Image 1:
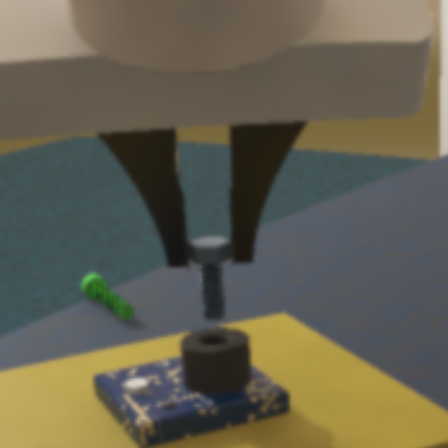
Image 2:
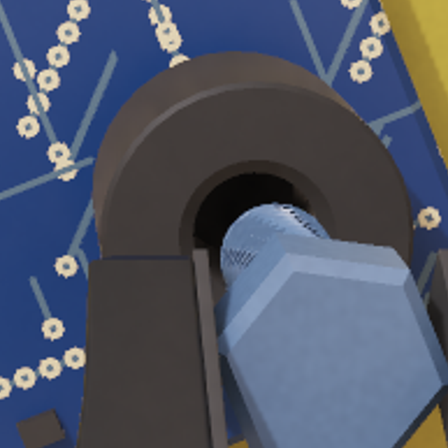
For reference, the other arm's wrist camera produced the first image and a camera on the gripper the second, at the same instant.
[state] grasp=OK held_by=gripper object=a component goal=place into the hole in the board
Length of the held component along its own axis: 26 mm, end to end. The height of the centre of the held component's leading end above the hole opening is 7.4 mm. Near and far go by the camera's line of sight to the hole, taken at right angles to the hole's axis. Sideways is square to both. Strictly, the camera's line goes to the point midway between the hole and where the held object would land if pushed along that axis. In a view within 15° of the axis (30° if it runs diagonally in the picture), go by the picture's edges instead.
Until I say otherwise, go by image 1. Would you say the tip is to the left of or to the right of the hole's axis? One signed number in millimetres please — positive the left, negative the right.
0
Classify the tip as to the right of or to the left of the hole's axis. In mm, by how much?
0 mm
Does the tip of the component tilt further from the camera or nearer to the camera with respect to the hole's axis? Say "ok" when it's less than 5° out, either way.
ok
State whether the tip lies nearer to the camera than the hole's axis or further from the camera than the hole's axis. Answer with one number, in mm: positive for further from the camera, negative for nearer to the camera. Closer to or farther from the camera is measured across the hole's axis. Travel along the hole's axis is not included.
0
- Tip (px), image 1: [214, 317]
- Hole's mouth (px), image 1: [214, 338]
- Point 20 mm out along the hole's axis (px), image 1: [210, 280]
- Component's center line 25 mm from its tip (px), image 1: [209, 243]
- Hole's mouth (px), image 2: [257, 237]
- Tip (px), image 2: [275, 256]
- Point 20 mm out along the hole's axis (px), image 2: [296, 314]
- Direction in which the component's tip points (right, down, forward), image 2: [0.02, -0.08, 1.00]
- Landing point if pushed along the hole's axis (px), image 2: [261, 231]
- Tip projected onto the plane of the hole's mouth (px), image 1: [215, 338]
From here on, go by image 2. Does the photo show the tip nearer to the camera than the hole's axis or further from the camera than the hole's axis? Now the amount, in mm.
0 mm
